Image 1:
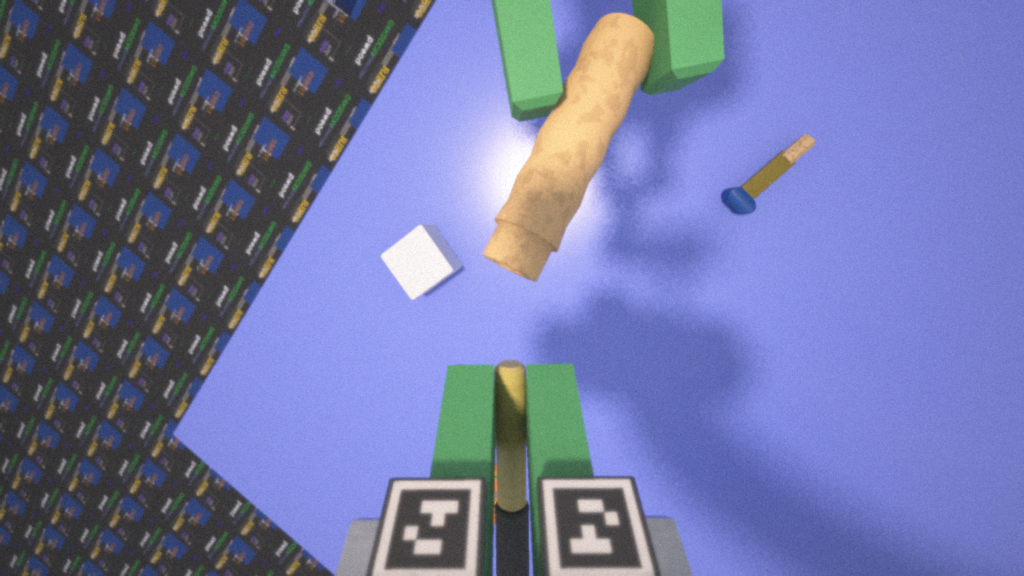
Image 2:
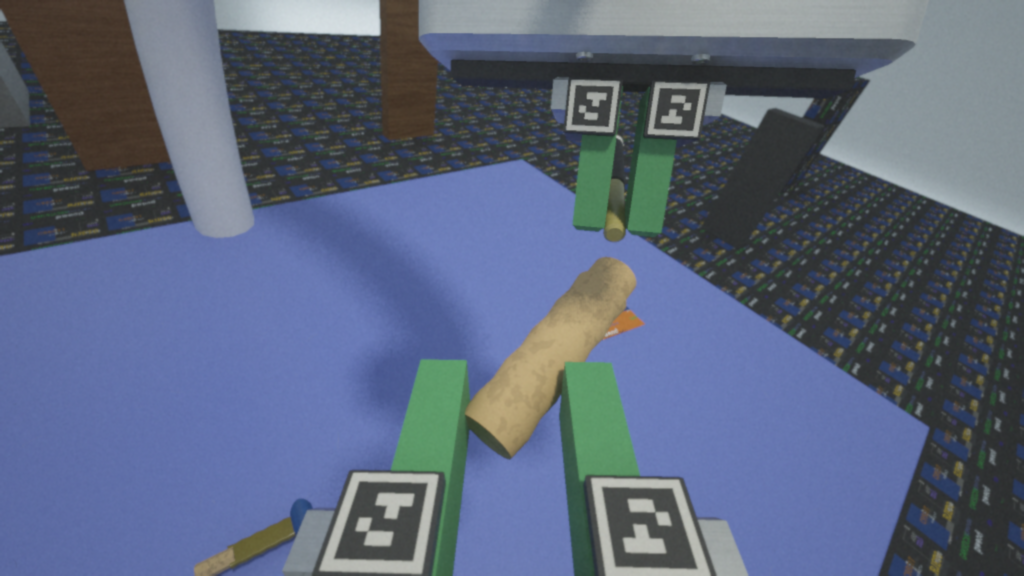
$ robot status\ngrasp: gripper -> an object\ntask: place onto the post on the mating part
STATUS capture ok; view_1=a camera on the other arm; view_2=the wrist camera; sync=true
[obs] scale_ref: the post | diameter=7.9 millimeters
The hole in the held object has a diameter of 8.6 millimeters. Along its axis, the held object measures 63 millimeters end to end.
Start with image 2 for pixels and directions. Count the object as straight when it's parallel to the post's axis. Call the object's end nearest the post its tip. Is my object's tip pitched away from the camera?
No.
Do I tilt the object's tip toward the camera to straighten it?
No.
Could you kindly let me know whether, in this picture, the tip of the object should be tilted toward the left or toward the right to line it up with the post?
The tip should be tilted toward the left.
